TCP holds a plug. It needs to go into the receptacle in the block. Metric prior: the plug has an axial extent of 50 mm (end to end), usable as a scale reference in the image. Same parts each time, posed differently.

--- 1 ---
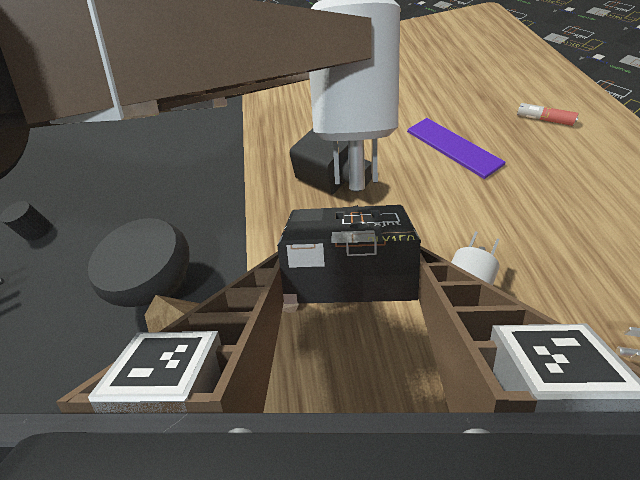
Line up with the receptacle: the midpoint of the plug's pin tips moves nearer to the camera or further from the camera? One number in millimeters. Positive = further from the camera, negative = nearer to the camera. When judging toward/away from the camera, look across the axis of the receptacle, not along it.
0

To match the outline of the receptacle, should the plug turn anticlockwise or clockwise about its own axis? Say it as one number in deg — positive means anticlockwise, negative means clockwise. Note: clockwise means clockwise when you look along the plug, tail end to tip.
0

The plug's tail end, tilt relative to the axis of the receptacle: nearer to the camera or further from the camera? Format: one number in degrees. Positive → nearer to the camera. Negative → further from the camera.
0

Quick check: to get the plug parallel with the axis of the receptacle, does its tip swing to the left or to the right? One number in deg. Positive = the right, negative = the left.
0

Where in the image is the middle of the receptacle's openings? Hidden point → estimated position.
(358, 219)

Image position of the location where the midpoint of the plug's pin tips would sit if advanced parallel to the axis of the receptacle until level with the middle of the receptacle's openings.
(357, 219)

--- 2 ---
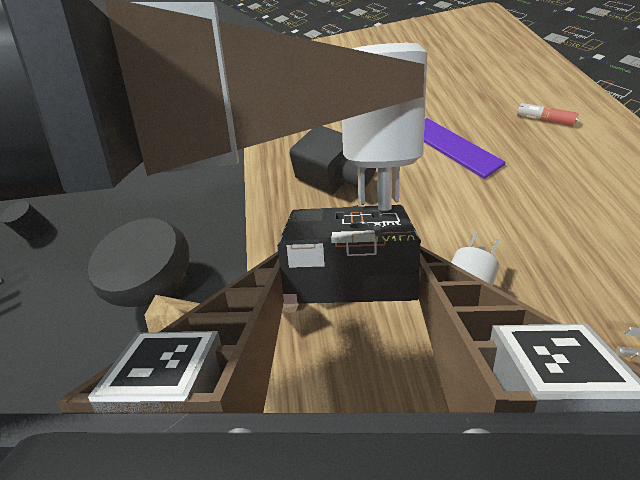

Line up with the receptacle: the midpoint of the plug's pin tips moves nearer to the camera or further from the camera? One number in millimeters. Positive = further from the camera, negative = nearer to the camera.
-10

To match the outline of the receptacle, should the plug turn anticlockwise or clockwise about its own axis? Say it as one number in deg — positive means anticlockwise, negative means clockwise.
-6

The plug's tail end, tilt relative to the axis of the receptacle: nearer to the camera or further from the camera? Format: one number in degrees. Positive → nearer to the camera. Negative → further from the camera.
-1

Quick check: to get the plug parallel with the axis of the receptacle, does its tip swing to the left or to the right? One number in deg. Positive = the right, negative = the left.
0

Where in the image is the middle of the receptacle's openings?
(358, 219)

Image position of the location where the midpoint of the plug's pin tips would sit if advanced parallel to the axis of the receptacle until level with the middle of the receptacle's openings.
(381, 209)

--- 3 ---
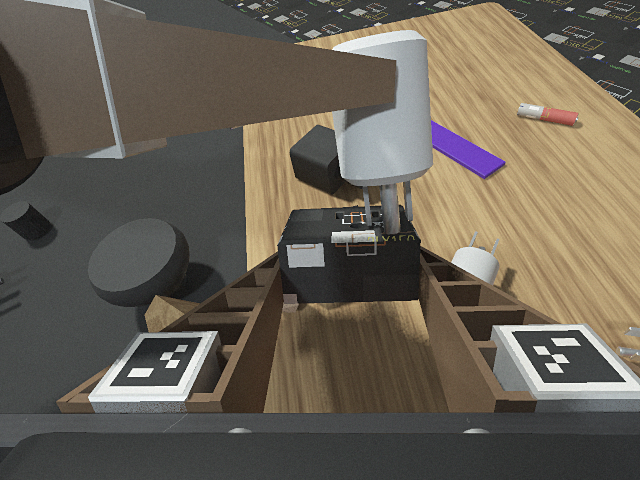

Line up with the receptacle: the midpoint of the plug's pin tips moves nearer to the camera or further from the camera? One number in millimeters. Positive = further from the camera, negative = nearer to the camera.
+11

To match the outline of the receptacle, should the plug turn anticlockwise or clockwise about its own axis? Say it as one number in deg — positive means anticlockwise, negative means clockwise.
+2

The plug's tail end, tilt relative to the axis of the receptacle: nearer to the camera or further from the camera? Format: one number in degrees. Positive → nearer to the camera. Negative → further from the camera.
-1

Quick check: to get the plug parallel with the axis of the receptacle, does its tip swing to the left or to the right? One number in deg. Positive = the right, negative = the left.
-6

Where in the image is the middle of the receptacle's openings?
(358, 219)

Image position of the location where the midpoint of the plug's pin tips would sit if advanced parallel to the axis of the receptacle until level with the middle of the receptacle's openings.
(390, 230)

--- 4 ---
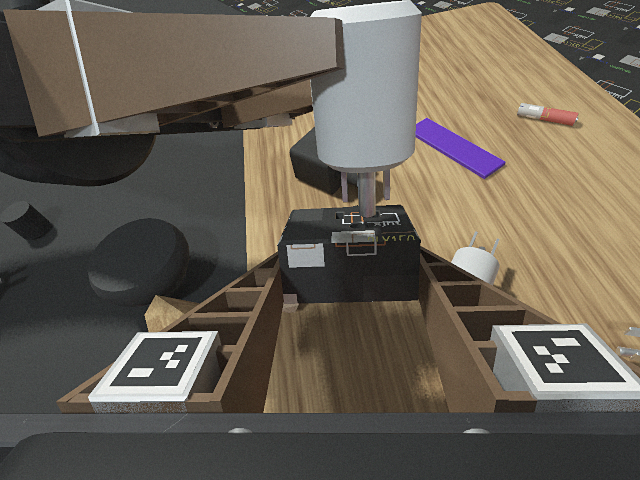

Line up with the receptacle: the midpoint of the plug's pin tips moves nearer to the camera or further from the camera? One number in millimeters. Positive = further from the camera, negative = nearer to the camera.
+12

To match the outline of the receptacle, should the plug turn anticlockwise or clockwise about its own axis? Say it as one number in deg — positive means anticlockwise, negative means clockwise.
+1

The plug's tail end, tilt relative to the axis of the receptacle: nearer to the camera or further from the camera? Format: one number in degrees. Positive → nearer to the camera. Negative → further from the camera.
+11

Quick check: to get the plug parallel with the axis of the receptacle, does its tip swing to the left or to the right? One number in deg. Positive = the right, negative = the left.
-1

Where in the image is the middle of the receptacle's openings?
(358, 219)

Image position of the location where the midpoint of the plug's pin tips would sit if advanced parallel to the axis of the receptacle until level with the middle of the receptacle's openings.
(366, 231)

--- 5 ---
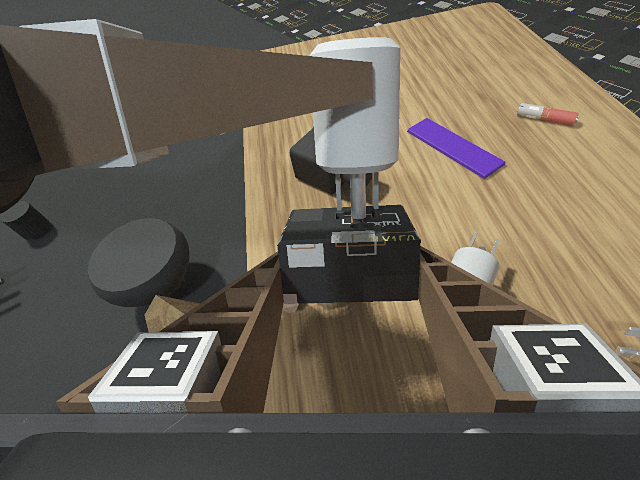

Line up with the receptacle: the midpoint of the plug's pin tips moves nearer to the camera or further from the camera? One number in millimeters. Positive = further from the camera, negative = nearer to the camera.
0

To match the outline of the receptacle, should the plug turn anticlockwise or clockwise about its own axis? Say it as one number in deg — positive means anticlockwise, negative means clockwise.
0

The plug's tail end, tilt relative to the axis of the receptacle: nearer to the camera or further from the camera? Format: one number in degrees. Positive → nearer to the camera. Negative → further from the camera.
0

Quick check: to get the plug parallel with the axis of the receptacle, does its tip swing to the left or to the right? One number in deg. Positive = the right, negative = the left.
0

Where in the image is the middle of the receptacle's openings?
(358, 219)

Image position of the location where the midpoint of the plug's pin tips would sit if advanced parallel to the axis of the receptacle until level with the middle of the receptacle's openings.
(358, 219)

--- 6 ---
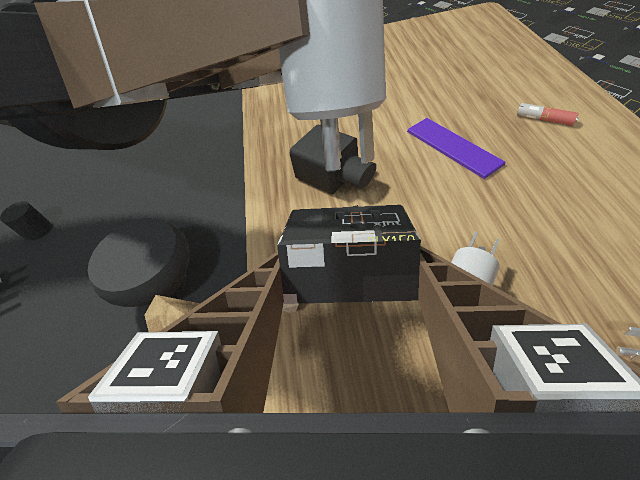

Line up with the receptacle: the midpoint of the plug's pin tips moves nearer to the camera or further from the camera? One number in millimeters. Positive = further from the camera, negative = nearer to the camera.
+1

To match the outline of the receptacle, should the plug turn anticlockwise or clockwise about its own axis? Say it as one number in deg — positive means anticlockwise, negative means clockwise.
+31

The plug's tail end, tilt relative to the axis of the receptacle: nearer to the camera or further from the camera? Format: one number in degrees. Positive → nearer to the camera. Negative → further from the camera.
+3

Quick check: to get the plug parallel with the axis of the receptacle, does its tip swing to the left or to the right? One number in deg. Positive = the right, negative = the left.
-3

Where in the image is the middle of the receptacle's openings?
(358, 219)

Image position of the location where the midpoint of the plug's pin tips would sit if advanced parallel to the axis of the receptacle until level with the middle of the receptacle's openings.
(345, 220)

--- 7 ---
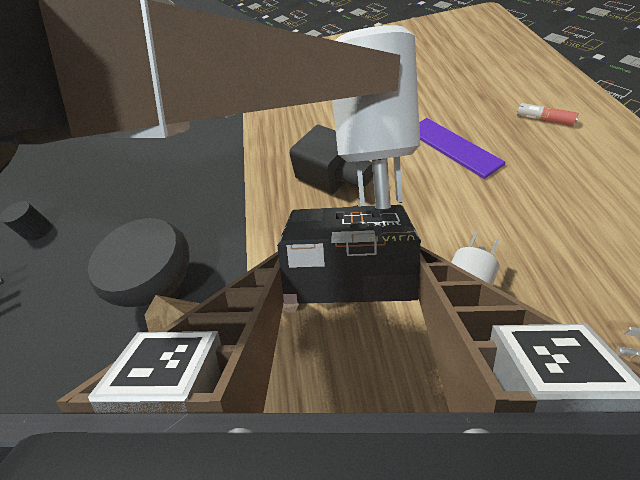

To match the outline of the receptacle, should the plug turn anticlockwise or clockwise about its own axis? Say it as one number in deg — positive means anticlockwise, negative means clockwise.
+1

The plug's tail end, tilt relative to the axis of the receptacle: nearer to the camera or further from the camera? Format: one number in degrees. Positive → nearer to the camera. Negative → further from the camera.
-8

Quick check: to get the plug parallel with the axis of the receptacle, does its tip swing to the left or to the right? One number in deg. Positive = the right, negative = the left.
-4

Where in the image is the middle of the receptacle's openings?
(358, 219)

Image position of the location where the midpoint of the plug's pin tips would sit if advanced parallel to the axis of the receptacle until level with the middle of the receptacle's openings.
(382, 218)

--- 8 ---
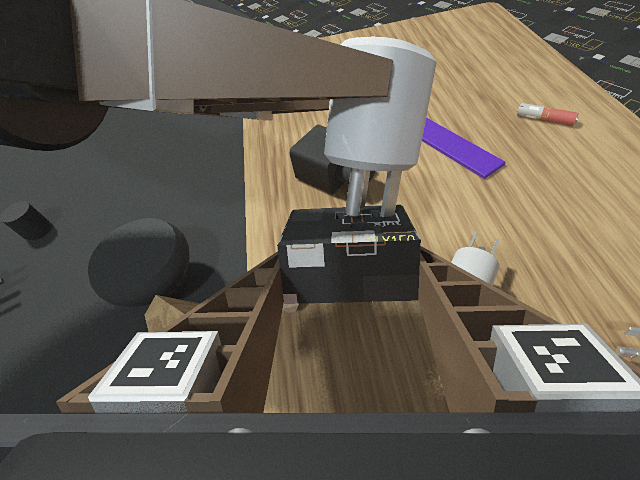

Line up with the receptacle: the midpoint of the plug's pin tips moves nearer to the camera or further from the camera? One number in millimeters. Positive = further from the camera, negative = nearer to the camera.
0

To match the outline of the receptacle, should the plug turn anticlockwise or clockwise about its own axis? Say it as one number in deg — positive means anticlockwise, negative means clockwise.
+41

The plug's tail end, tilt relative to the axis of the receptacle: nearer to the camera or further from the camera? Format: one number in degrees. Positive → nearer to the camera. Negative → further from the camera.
-5

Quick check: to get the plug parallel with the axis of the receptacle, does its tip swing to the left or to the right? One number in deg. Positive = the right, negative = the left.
+9

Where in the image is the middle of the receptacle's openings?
(358, 219)

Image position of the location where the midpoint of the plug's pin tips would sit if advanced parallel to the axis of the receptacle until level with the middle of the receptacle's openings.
(363, 219)
